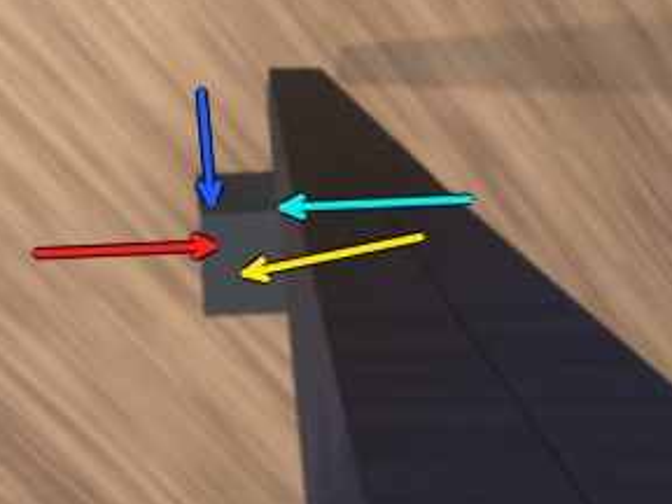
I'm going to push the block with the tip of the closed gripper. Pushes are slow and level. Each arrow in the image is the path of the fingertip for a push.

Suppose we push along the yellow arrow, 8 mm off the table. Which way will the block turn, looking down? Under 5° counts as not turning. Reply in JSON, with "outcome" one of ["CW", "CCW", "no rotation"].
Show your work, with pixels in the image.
The push goes from (420, 237) to (245, 273).
In the image, it goes mostly left.
The center of mass is at (249, 241).
The push's line passes below the center of mass.
Pushing left, below the center of mass, turns it clockwise.
Answer: {"outcome": "CW"}
